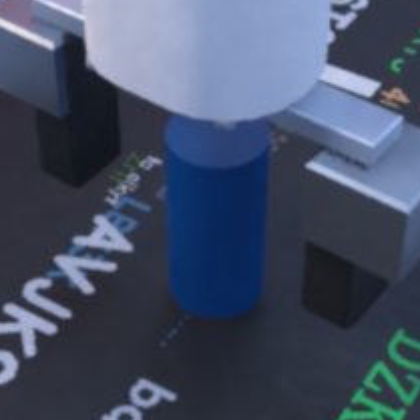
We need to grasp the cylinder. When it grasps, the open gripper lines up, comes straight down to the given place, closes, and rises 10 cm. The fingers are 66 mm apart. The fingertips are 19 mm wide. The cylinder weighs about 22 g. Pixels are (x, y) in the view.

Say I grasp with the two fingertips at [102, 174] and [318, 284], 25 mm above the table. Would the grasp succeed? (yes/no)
yes
